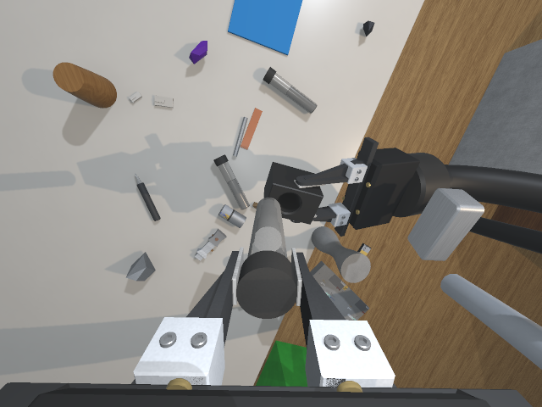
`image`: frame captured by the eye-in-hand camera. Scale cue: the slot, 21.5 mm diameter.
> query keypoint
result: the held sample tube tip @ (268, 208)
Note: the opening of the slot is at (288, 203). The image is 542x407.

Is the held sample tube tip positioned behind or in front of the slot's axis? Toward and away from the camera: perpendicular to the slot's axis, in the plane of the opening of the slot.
In front
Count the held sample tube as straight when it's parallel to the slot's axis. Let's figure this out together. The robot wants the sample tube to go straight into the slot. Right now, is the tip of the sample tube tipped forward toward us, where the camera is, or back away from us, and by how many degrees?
Back away from us, 15 degrees.
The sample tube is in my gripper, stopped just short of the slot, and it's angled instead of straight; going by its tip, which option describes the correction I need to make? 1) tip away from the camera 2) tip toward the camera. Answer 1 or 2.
2
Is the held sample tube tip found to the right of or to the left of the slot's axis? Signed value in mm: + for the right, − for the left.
-18
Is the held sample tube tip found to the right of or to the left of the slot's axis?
Left
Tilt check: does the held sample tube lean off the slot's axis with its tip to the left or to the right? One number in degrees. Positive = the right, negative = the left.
-1
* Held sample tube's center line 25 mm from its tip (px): (268, 219)
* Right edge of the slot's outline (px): (300, 203)
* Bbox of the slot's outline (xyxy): [277, 193, 300, 213]
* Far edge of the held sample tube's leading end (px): (269, 218)
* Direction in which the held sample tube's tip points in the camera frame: [0.00, -0.29, 0.96]
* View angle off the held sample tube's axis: 18°
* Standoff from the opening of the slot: 13 mm
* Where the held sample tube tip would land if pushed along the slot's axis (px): (268, 200)
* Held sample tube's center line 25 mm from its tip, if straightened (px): (268, 226)
